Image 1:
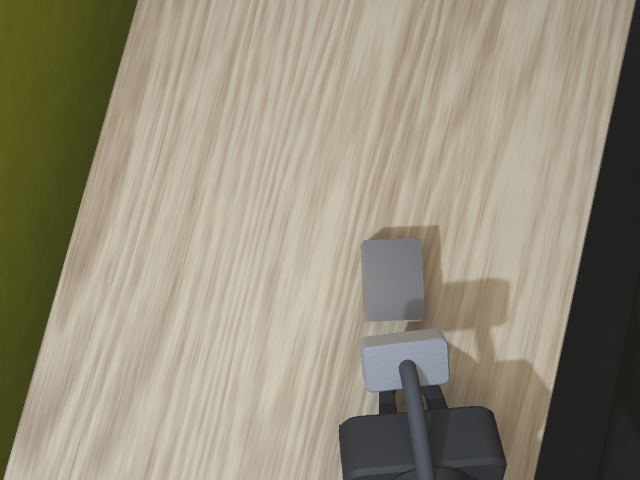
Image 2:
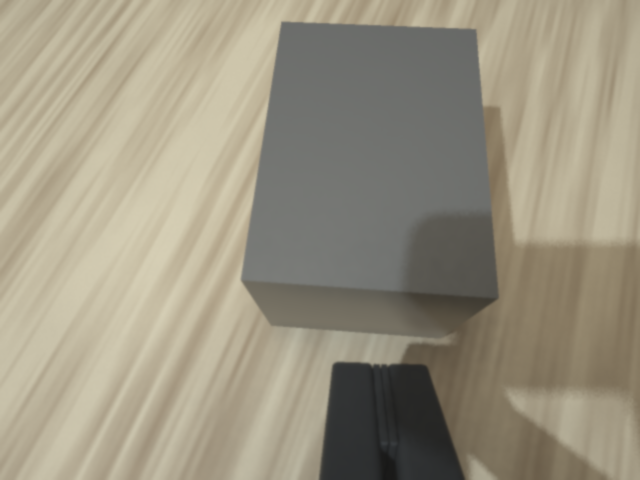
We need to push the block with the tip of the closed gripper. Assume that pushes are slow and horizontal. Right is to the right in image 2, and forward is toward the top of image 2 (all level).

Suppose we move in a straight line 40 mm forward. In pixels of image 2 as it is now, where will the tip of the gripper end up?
[371, 217]

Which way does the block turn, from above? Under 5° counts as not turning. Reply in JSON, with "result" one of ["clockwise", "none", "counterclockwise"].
{"result": "none"}
